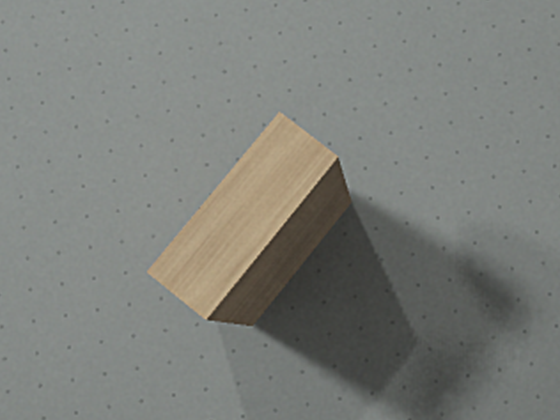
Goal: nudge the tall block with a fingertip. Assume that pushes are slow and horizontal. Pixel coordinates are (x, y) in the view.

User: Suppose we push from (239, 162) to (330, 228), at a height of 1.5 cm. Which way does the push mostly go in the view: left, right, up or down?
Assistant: right

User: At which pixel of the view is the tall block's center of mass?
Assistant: (264, 231)

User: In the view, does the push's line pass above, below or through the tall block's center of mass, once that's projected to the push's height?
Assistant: Above it

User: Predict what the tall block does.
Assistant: It slides, and turns clockwise by about 50° (seen from above).
